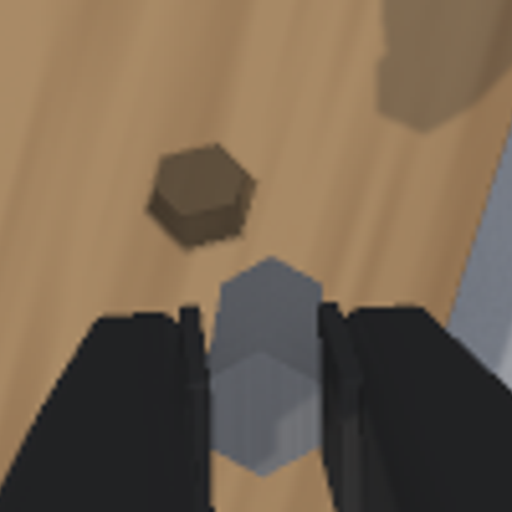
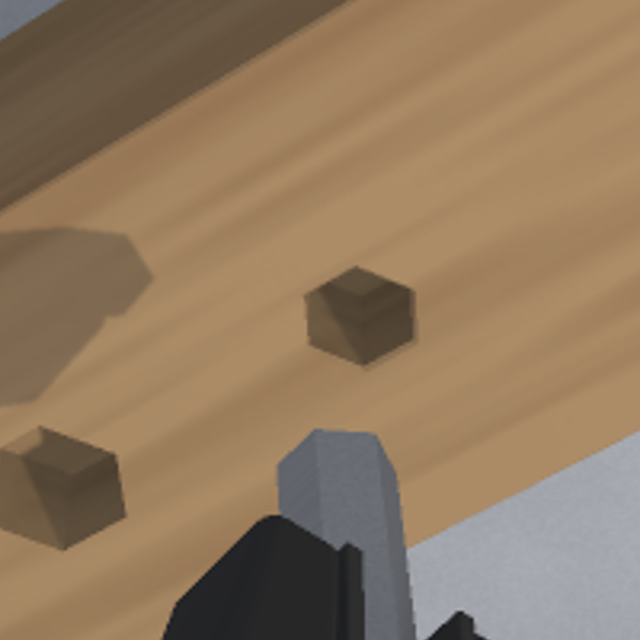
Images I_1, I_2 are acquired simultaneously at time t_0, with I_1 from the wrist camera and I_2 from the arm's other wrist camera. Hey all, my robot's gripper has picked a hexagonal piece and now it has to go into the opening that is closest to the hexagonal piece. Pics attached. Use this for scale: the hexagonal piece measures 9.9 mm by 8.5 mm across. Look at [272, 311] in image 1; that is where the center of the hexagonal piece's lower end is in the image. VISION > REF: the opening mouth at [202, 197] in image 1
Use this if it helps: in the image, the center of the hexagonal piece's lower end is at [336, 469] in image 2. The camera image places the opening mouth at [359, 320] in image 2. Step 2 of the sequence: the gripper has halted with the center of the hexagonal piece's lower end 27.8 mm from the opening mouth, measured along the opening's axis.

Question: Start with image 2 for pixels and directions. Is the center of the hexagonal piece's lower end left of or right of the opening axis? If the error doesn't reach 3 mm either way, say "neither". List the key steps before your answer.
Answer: Tip at [336, 469], opening at [359, 320]
Gap along the axis ≈ 27.8 mm
Pushed straight in, it lands at [335, 276]
Its miss has a component of 22.9 px left
Scale that way ≈ 11.09 px/mm
Offset = 22.9 / 11.09 = 2.1 mm
Final answer: neither
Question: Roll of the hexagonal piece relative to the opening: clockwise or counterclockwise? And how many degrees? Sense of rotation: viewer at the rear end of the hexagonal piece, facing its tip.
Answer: 17° counterclockwise
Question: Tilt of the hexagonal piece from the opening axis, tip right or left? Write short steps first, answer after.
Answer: Tip at [336, 469]
10 mm back along its center line: [345, 558]
If it were straight, that would be at [337, 550]
The difference has a component of 8.0 px right
At about 12.93 px/mm, that's 8.0 / 12.93 = 0.6 mm
Its rear end leans asin(0.6 / 10) = 3° that way, so its tip points left
Final answer: left
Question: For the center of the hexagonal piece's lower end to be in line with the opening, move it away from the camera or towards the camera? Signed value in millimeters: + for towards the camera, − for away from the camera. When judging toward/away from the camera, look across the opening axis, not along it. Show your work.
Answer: Image 2: tip at [336, 469], opening at [359, 320]
Image 1: tip at [272, 311], opening at [202, 197]
Let g be the gap along the axis, d the offset away from image 2's camera, and s the offset to the right in image 2
s ≈ -2.1 mm
In image 2 it looks 12.0 mm out along the axis: 0.57 g + 0.82 d + 0.01 s = 12.0
In image 1 it looks 10.5 mm out along the axis: 0.28 g - 0.82 d + 0.5 s = 10.5
Solving: g = 27.7 mm, d = -4.6 mm
Final answer: -4.6
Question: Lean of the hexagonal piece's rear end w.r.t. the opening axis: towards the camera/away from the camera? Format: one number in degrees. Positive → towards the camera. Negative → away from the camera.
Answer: -5
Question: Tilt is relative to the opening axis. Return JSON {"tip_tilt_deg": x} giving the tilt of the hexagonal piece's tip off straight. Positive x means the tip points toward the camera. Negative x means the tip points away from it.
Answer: {"tip_tilt_deg": 5}
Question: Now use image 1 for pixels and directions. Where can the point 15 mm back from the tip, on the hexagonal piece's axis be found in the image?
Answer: [266, 367]
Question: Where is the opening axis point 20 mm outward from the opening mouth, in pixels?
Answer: [213, 259]
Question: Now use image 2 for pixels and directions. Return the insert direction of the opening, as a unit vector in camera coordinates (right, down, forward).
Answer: [-0.03, -0.64, 0.77]
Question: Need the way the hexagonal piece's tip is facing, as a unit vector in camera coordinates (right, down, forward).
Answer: [-0.09, -0.70, 0.71]
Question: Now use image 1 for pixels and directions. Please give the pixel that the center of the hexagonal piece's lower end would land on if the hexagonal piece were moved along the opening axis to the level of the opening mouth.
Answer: [250, 219]
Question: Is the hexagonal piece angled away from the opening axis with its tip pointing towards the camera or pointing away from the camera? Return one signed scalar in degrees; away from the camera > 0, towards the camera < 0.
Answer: 3
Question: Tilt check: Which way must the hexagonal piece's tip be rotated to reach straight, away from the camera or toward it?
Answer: The tip must be rotated 3° toward the camera.
